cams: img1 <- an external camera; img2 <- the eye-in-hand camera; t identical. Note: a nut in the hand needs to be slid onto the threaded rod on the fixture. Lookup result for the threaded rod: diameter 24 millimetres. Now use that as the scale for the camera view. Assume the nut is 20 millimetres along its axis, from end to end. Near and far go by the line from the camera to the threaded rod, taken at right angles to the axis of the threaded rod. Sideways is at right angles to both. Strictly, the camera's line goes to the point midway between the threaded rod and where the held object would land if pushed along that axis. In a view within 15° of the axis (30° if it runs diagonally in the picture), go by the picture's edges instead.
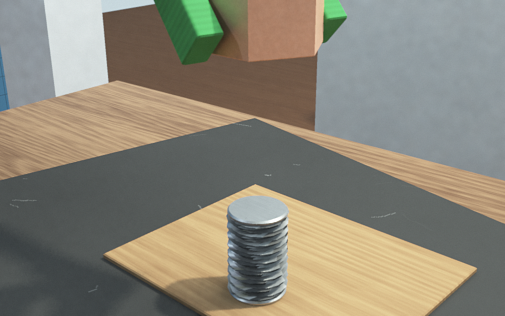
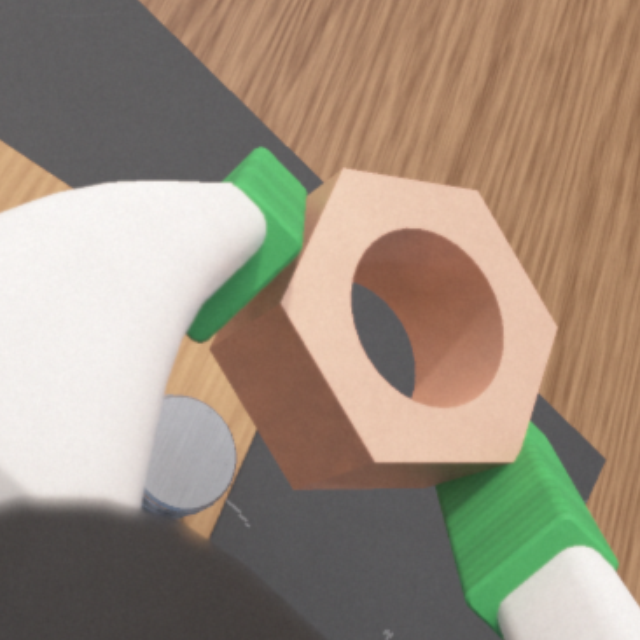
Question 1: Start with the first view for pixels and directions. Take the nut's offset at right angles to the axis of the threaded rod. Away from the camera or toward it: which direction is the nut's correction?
Toward the camera.

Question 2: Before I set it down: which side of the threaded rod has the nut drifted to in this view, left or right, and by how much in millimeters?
Right, 1.7 millimeters

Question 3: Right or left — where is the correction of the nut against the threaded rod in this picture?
Left
